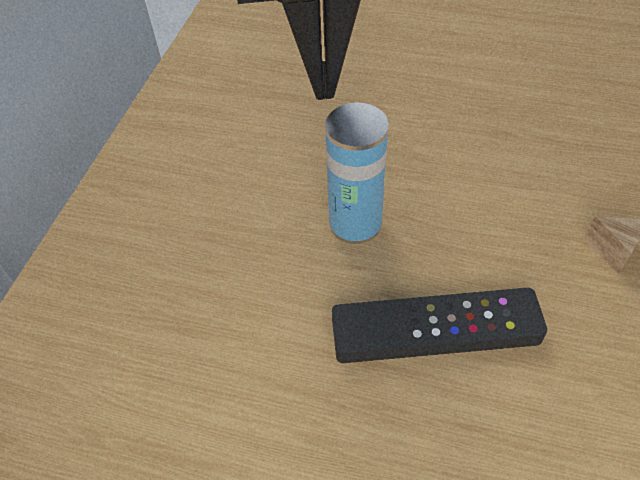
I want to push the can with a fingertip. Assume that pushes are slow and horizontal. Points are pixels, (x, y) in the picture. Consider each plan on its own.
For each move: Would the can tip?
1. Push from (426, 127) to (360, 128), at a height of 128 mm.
Yes.
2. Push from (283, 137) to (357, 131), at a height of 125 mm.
Yes.
